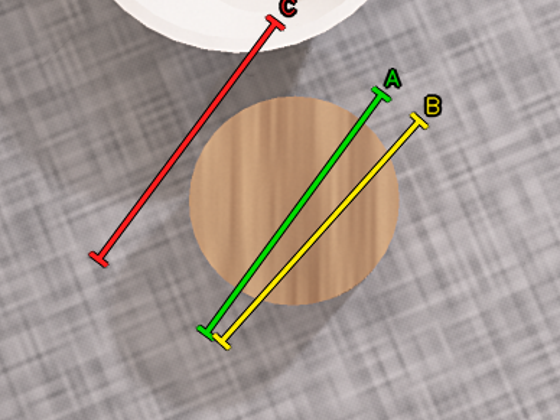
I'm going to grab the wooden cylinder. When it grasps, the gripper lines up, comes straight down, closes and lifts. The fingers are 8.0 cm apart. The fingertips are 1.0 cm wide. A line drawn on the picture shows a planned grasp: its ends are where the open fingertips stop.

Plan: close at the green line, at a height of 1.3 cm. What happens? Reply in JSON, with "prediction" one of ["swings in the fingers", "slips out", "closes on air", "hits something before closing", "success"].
{"prediction": "success"}
